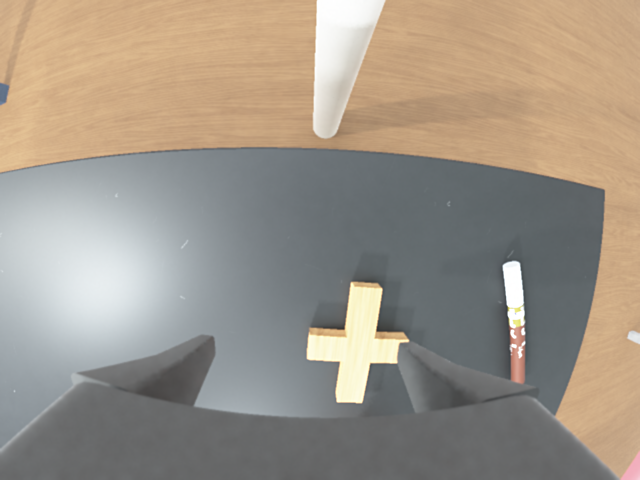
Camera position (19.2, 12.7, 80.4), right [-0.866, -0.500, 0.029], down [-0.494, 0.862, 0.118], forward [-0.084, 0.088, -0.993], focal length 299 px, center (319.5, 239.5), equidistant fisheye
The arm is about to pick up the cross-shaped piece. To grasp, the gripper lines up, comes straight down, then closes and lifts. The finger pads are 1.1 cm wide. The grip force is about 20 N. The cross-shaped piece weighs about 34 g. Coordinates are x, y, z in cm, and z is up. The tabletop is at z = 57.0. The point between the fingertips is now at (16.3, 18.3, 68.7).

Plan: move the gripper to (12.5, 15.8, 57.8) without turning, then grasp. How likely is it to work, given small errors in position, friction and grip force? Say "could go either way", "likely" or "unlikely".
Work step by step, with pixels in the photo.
Open fingertips: (313, 280) and (413, 282)
Their height above the table: 0.8 cm
Way in: clear.
The fingers overlap it by 0.8 cm from their tips.
Width at the pads: 2.2 cm
Once gripped, the pads press on it head-on.
Weight: about 34 g
Center of mass: (357, 346), 5.4 cm horizontally from the middle of where it's gripped
The pads can hold that.
Answer: likely

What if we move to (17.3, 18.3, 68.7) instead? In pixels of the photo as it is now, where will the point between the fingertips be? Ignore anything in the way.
(285, 341)

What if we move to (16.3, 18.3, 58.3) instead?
(308, 287)

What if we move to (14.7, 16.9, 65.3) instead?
(344, 315)

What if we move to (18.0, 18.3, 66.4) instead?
(276, 314)

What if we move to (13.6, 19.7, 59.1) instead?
(329, 322)

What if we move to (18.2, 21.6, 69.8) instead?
(231, 398)

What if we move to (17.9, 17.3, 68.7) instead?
(282, 317)

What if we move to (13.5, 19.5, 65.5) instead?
(338, 363)
